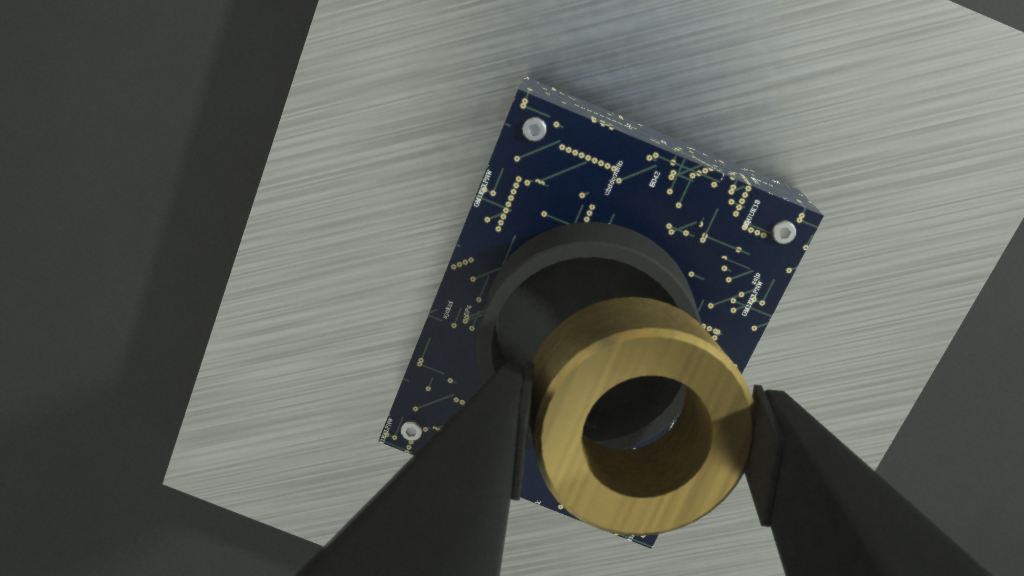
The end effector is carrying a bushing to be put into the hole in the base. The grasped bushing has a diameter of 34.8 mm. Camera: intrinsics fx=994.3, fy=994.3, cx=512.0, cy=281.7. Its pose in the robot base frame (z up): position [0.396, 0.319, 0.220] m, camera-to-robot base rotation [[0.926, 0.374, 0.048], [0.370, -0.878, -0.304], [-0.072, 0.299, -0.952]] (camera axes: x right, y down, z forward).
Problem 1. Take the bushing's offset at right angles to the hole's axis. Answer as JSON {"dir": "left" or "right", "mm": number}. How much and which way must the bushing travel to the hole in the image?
{"dir": "left", "mm": 6}
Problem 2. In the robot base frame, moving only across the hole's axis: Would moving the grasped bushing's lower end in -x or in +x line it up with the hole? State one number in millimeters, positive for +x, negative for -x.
-7
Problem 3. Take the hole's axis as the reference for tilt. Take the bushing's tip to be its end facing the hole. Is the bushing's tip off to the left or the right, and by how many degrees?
The left, 8°
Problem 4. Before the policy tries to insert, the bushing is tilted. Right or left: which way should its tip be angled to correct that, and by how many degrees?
Right, 8 degrees
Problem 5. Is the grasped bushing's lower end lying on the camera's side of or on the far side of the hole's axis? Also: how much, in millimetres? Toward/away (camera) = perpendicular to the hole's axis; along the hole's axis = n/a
4 mm to the far side
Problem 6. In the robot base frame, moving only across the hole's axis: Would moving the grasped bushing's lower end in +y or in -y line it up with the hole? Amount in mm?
1 mm +y
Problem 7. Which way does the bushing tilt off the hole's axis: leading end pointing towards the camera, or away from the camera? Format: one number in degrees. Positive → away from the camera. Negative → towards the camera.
2
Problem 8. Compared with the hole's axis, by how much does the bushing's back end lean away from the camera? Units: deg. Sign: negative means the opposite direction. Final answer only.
-2
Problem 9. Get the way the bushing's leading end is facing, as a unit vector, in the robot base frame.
[-0.11, -0.09, -0.99]
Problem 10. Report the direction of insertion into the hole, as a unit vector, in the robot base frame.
[0.00, 0.00, -1.00]
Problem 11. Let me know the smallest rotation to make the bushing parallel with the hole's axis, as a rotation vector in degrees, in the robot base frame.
[5, -7, 0]
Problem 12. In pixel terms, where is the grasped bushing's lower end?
(626,394)
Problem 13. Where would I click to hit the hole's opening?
(589,352)
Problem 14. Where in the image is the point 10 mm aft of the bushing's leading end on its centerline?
(637,417)
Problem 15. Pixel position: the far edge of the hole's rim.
(594,441)
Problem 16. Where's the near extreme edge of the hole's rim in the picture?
(584,257)
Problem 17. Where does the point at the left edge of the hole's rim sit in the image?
(491,356)
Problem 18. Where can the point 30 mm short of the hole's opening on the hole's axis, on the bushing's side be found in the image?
(590,425)
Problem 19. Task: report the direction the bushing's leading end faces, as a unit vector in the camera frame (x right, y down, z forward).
[-0.07, -0.26, 0.96]
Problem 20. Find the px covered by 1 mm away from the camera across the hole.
5.2
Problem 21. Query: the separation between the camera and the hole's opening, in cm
17.9 cm
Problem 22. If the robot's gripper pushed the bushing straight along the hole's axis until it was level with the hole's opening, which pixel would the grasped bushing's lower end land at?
(624,373)
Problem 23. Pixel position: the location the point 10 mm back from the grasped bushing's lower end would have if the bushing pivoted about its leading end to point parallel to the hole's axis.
(628,419)
